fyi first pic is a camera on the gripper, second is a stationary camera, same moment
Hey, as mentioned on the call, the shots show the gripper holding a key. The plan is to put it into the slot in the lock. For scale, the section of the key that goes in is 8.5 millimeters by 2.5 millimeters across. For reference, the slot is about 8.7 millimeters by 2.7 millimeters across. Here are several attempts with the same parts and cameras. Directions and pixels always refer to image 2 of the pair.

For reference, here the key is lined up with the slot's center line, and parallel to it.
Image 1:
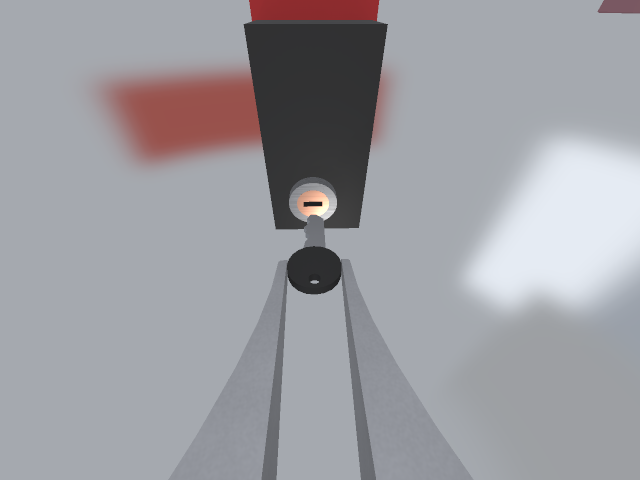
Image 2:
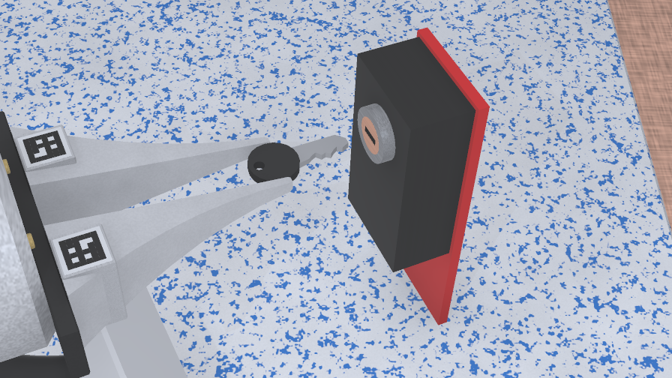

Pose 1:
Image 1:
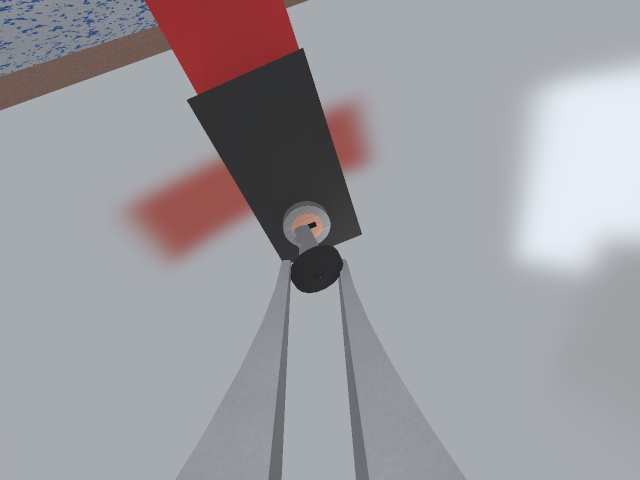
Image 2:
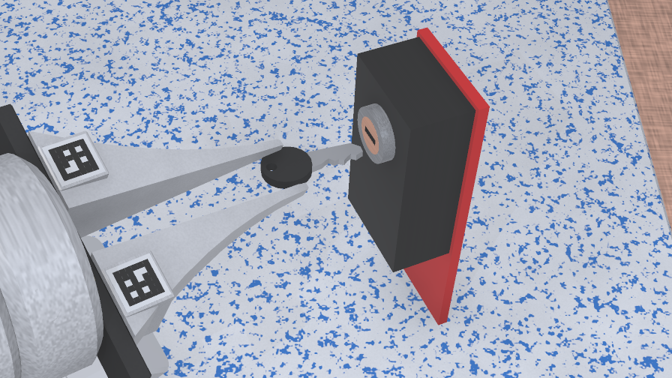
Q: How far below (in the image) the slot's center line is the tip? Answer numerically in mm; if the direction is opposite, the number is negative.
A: +4.6
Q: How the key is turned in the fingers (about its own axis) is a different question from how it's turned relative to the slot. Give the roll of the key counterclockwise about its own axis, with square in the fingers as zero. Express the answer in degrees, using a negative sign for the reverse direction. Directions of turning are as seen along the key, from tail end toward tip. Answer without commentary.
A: +24
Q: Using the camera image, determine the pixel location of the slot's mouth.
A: [370, 135]
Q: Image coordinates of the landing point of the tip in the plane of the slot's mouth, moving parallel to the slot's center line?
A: [373, 147]

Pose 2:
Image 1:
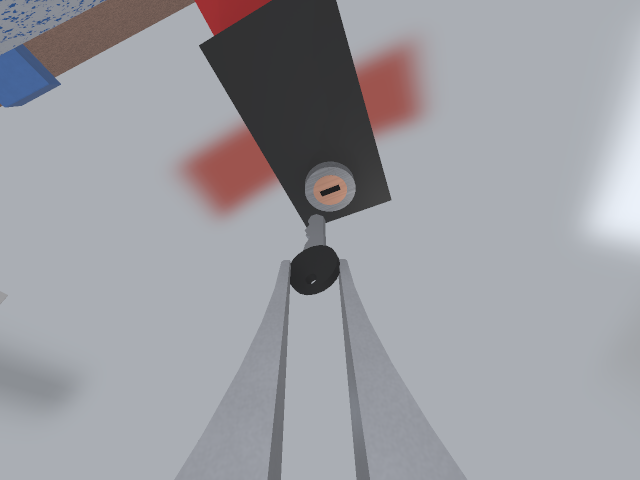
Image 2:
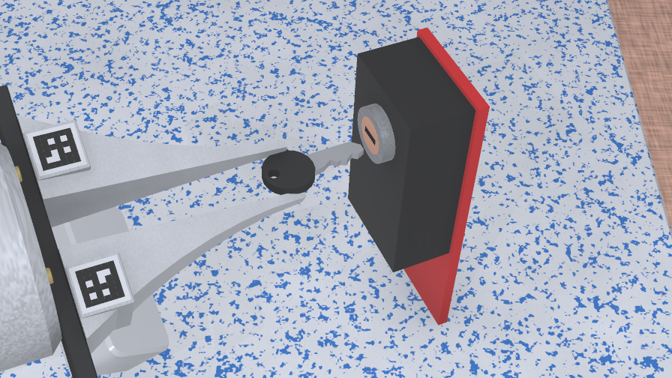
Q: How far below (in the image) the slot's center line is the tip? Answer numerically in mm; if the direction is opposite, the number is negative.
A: +3.9
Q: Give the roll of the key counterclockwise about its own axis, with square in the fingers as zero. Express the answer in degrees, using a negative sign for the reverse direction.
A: +23
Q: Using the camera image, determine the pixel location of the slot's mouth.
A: [370, 135]
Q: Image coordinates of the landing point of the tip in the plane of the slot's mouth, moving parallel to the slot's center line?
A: [382, 143]

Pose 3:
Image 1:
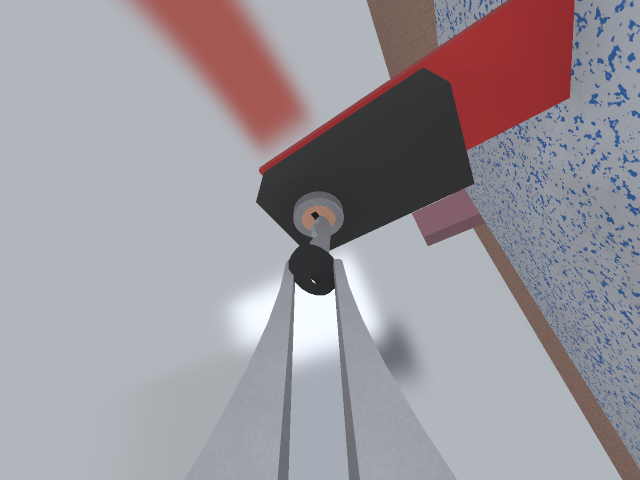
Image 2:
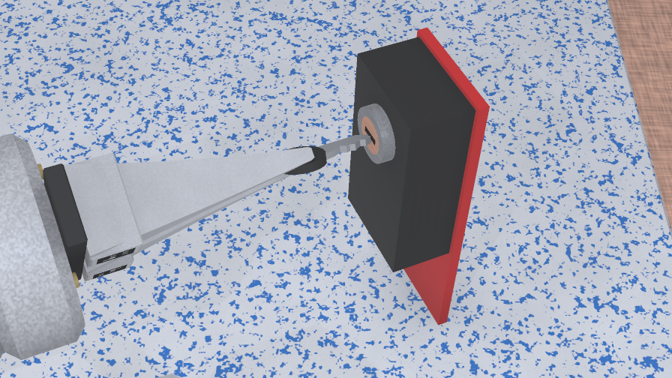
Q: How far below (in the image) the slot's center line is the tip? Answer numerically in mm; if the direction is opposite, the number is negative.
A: +1.0
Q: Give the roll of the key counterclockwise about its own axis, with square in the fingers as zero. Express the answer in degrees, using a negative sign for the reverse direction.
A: -31
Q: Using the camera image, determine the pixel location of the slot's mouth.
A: [370, 135]
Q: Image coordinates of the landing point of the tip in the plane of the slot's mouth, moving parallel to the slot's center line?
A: [369, 138]
